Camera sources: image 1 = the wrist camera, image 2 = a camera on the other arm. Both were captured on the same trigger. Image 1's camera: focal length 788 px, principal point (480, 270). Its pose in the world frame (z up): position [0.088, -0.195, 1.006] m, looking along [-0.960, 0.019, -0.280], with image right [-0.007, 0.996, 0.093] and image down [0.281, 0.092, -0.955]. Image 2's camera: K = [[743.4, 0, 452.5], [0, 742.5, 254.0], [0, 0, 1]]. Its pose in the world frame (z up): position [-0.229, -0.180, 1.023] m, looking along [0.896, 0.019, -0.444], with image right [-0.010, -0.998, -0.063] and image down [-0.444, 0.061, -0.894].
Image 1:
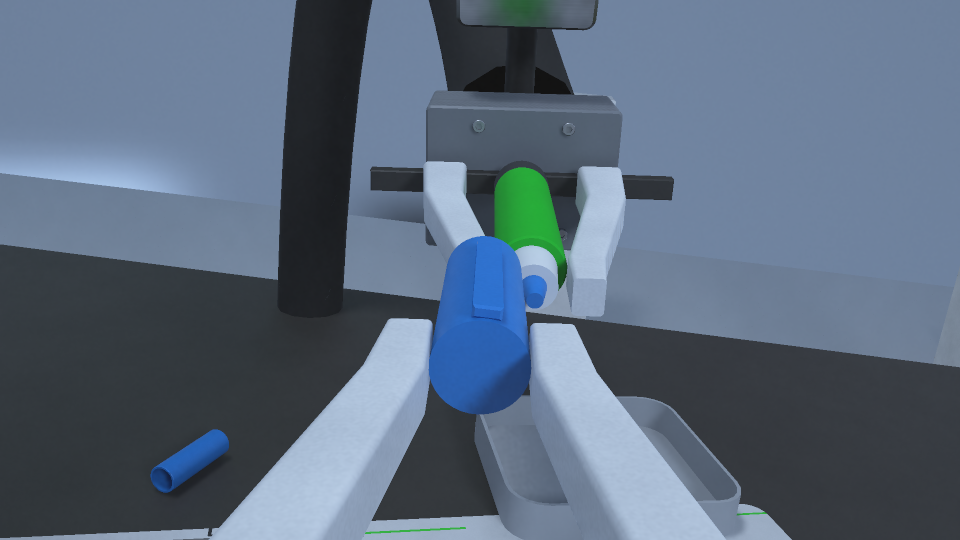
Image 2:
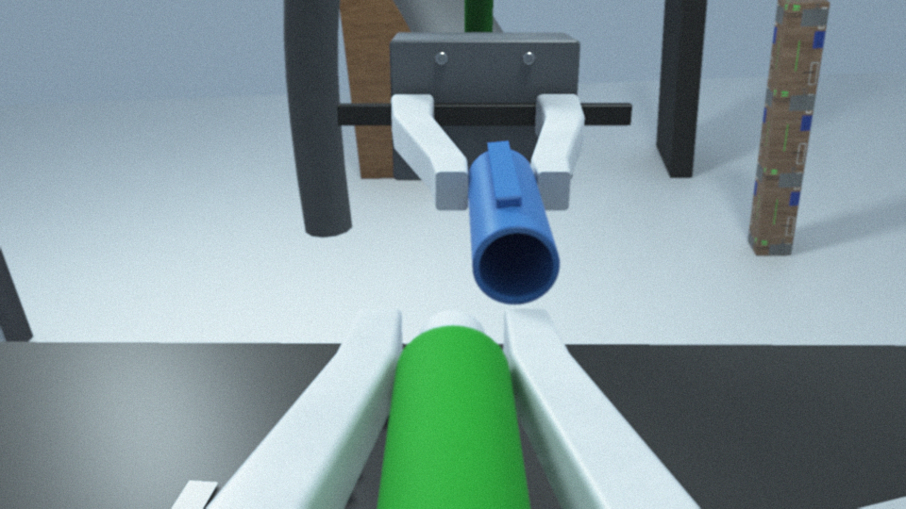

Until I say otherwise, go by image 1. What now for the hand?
Tilt the grasped object's back end 3° to the far side, pivoting on its leading end. Move the grasped object 12 mm right and 11 mm to the far side. Then slide it straight on.

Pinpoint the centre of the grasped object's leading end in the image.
(483, 271)

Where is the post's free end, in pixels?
(534, 300)

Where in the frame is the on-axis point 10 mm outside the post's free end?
(536, 317)

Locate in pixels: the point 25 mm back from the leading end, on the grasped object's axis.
(482, 308)

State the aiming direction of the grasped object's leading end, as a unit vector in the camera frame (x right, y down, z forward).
[0.02, -0.31, 0.95]

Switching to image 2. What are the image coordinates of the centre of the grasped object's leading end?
(516, 267)

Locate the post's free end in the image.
(452, 321)

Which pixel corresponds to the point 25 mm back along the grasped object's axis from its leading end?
(507, 221)

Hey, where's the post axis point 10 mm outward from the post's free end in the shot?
(452, 301)

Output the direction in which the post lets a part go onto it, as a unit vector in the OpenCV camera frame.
[0.00, 0.36, -0.93]

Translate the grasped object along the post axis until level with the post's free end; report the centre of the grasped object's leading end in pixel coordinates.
(518, 277)

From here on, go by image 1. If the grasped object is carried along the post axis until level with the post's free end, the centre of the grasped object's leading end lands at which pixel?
(484, 263)

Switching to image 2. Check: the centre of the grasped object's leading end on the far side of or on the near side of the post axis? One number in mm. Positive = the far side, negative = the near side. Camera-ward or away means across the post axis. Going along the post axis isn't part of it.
-8

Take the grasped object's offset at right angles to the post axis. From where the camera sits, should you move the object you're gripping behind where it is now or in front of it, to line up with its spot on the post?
Behind
